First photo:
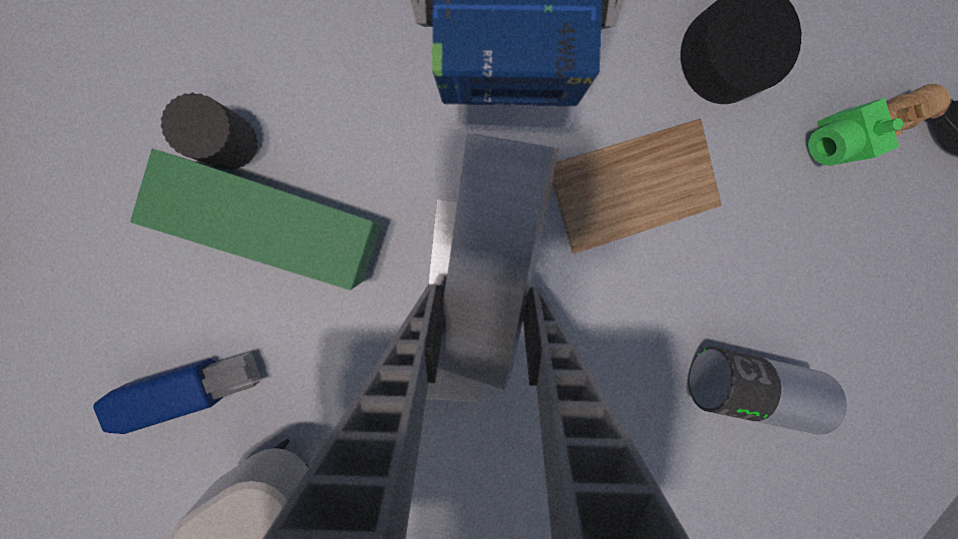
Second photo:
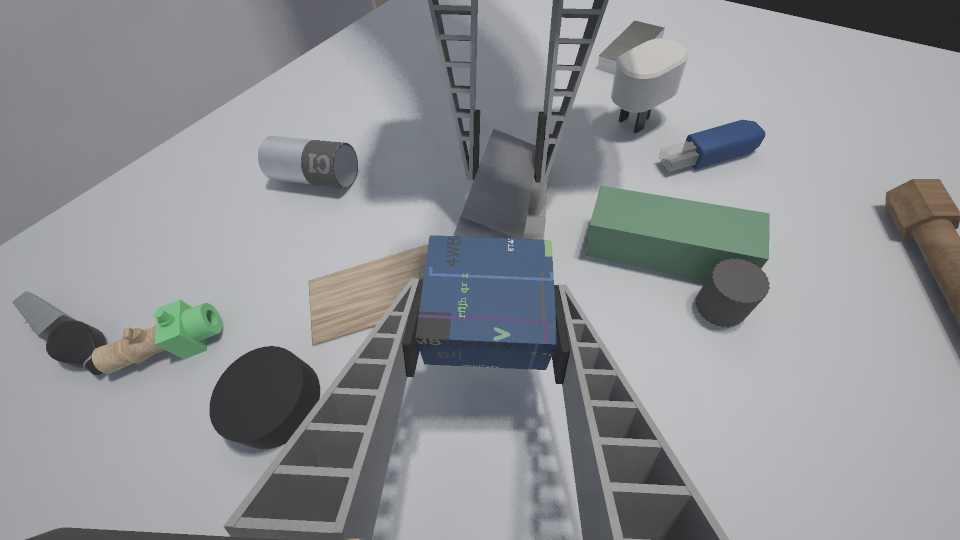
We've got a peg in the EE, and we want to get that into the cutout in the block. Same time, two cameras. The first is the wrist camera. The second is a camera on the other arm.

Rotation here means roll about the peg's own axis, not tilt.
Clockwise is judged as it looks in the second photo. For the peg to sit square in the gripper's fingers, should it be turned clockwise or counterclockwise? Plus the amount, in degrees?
counterclockwise, 18 degrees
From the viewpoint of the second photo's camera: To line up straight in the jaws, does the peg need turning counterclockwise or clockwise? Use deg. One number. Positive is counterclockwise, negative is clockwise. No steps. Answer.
18
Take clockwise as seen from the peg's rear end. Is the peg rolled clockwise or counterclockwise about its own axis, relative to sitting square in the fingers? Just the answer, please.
counterclockwise
